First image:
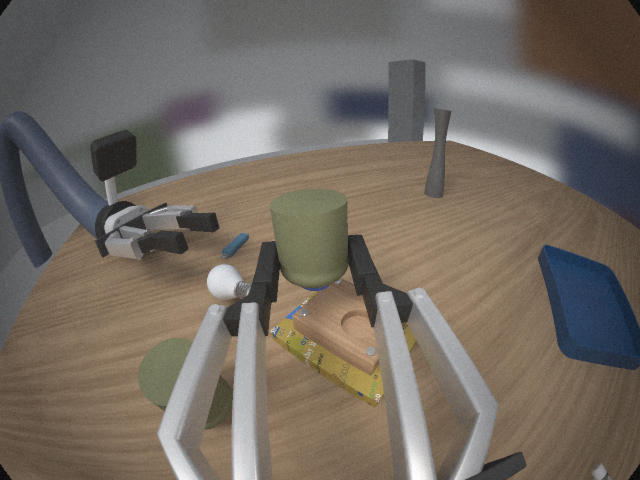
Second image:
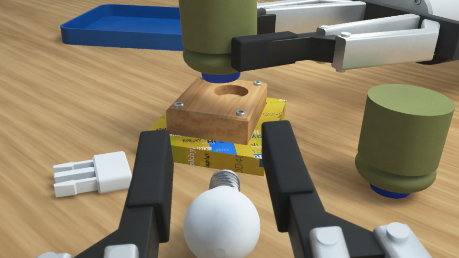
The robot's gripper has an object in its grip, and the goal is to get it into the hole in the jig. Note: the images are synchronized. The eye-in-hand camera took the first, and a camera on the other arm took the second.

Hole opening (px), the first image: (358, 323)
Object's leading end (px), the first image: (315, 280)
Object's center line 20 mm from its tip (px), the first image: (313, 251)
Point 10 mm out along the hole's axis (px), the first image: (360, 312)
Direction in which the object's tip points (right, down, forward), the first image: [0.07, 0.87, 0.48]
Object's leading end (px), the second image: (221, 76)
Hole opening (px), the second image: (231, 91)
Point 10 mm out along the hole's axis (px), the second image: (231, 75)
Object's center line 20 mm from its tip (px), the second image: (219, 39)
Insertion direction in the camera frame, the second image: [-0.03, 0.89, 0.45]
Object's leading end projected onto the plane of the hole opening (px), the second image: (220, 110)
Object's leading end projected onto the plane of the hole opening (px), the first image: (317, 303)
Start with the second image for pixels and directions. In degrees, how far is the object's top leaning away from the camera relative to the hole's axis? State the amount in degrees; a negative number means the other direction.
-2.8
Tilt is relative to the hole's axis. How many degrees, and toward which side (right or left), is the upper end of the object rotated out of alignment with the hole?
3.1° to the left
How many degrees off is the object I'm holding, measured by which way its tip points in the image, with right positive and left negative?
3.1°
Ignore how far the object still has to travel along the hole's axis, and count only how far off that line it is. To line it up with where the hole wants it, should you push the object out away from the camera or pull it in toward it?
Push out
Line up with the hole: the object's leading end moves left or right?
Right
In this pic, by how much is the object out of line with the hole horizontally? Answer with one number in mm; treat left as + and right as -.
+5.9 mm
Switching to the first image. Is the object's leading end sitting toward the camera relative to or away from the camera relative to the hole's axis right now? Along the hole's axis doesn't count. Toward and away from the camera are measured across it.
Away
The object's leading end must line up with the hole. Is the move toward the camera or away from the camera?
Toward
